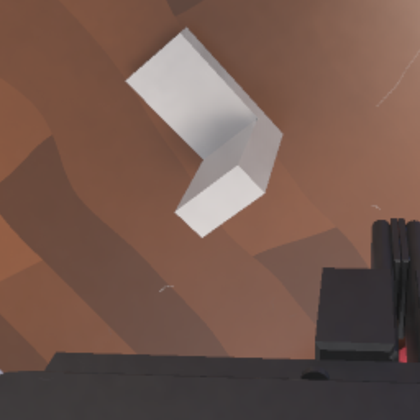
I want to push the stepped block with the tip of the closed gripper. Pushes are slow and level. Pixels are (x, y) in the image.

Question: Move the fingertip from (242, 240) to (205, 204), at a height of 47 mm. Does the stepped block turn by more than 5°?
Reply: Yes
